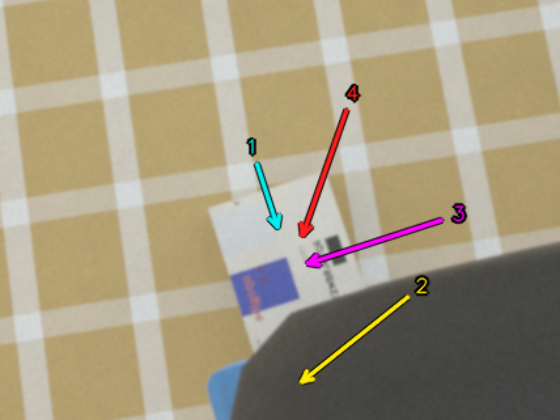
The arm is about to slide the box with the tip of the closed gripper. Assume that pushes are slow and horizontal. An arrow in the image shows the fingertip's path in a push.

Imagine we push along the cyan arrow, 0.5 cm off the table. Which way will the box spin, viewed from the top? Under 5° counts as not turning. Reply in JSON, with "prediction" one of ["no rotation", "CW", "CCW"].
{"prediction": "no rotation"}
